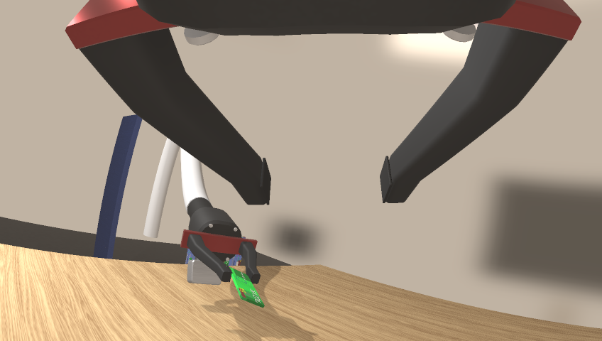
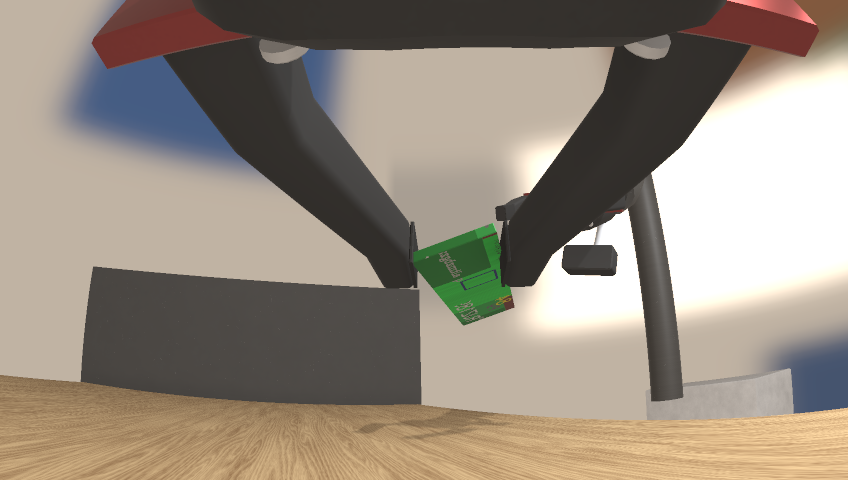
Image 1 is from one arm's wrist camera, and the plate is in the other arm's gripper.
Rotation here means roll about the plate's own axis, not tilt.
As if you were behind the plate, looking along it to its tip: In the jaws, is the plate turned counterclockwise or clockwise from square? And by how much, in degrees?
16.7° counterclockwise
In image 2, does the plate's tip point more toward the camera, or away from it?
away
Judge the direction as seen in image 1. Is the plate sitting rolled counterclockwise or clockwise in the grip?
clockwise
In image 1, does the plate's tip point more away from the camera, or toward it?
toward
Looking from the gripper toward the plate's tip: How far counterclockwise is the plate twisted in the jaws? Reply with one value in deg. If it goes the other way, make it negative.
16.7
